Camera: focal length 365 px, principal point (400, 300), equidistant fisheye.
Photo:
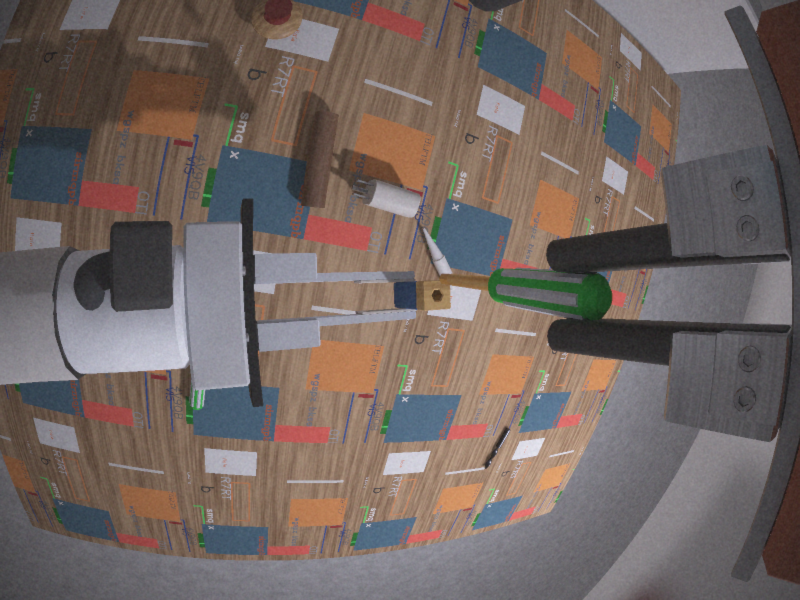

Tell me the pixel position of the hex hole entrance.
(437, 295)
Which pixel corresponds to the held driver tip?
(443, 278)
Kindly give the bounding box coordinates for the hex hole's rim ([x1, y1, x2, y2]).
[432, 289, 442, 300]
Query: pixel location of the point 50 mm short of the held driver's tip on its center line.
(497, 284)
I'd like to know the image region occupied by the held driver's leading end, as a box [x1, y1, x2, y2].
[438, 273, 448, 283]
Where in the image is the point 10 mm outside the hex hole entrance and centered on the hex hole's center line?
(446, 295)
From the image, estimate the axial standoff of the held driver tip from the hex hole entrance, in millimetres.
8 mm
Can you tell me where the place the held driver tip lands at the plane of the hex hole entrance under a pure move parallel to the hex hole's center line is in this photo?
(436, 278)
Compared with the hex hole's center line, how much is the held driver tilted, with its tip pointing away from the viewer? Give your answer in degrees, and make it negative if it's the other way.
4.1
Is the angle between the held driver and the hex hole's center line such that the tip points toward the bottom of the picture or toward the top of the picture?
Up
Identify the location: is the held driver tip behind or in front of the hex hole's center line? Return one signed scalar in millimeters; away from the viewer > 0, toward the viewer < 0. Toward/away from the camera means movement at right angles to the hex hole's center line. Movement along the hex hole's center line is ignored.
-1
